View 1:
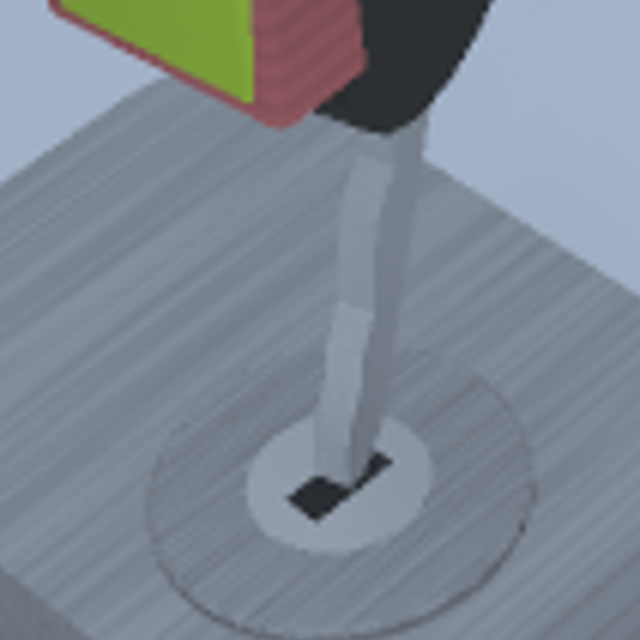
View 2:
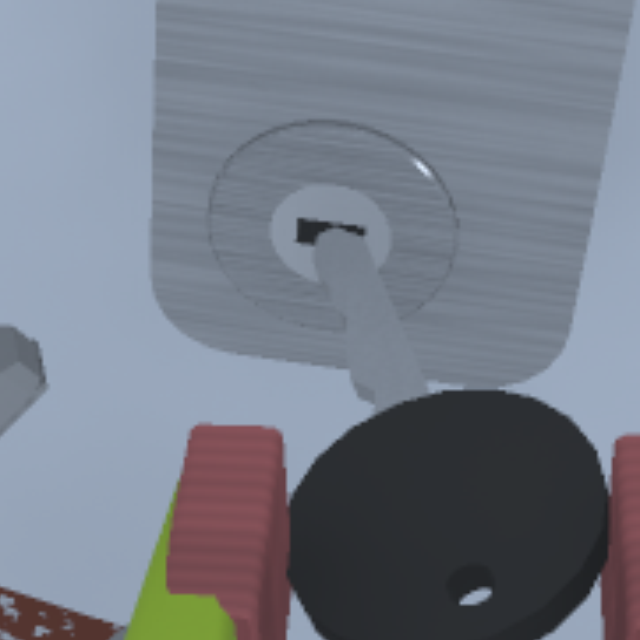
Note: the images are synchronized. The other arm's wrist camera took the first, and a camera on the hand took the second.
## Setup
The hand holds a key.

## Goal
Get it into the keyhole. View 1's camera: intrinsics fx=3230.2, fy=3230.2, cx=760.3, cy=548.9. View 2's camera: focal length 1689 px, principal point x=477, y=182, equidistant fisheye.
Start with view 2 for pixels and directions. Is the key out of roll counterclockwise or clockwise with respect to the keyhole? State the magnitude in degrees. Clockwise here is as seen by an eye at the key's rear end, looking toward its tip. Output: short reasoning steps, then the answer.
Across its tip, its midline runs from x=322, y=243 to x=339, y=236
Matched to the keyhole, that would run from x=321, y=240 to x=339, y=239
So it's rolled about 21° counterclockwise
=> 21° counterclockwise

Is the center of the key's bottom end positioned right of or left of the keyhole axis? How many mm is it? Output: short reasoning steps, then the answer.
Tip at x=330, y=239, keyhole at x=330, y=235
Gap along the axis ≈ 0.6 mm
Pushed straight in, it lands at x=331, y=236
Its miss has a component of 1.1 px right
Scale that way ≈ 10.05 px/mm
Offset = 1.1 / 10.05 = 0.1 mm
=> 0.1 mm right

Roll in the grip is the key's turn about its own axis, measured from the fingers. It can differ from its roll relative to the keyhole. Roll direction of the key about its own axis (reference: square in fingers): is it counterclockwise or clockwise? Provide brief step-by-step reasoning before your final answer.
Across its tip, its midline runs from x=322, y=243 to x=339, y=236
Square in the fingers, that would run from x=321, y=241 to x=339, y=238
So it's rolled about 15° counterclockwise
=> Counterclockwise

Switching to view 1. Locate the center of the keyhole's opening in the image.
x=339, y=481

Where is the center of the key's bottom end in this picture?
x=340, y=475

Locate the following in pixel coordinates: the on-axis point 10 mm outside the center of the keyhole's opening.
x=315, y=376

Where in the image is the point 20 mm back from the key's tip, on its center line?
x=378, y=207

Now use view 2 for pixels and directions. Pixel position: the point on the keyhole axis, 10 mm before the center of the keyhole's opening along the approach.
x=316, y=294

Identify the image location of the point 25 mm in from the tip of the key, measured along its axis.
x=396, y=403

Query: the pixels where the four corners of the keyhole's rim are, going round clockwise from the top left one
x=297, y=217, x=365, y=226, x=363, y=252, x=295, y=242

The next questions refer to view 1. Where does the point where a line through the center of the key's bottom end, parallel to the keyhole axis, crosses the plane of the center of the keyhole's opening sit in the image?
x=341, y=481
